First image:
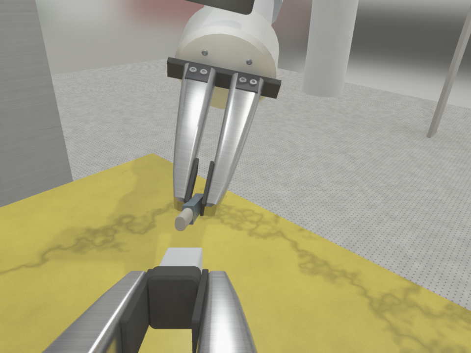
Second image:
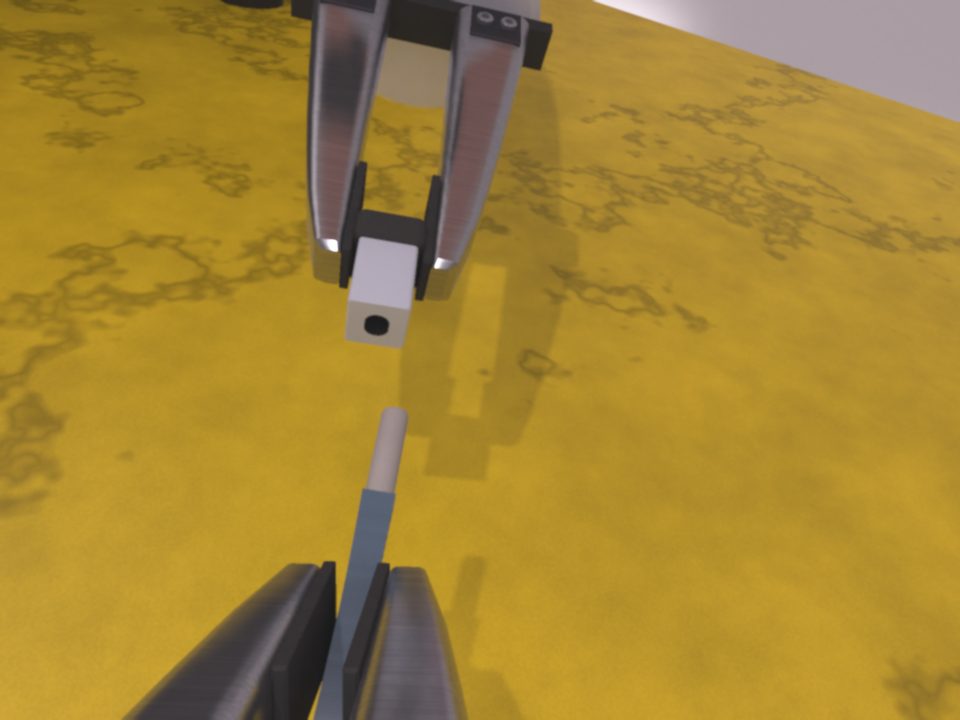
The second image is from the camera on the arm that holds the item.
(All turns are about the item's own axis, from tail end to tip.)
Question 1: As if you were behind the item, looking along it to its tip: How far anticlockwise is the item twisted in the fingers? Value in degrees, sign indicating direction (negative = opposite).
-8
